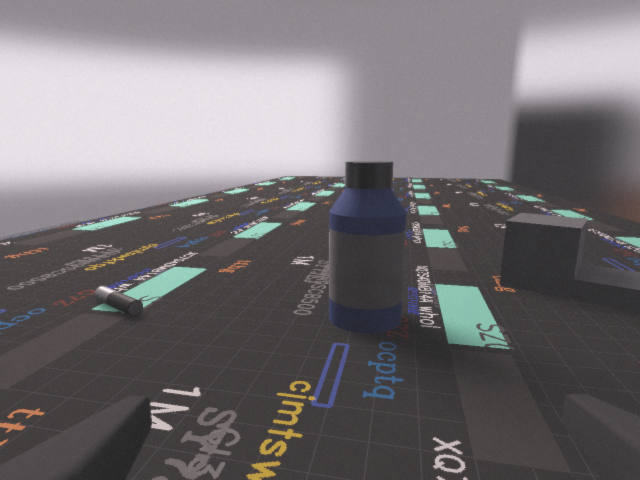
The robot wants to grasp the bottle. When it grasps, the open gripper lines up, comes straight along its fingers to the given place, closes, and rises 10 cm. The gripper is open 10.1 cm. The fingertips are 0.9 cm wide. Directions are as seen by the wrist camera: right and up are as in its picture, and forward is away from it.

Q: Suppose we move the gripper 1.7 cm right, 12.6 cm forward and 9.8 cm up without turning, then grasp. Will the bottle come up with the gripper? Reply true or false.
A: false

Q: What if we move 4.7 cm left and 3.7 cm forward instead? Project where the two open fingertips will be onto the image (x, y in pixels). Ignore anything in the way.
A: (59, 363) and (359, 362)

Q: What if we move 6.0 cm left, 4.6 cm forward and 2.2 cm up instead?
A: (38, 293) and (319, 293)

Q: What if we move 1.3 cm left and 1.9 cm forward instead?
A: (132, 383) and (477, 381)

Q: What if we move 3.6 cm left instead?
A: (2, 411) and (416, 409)

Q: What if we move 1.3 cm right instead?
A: (204, 411) and (615, 409)

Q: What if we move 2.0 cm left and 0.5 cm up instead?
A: (70, 389) and (483, 388)

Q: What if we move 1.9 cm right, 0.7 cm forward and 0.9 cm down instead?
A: (234, 436) and (618, 433)

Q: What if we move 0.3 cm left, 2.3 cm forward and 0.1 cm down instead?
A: (173, 383) and (508, 382)
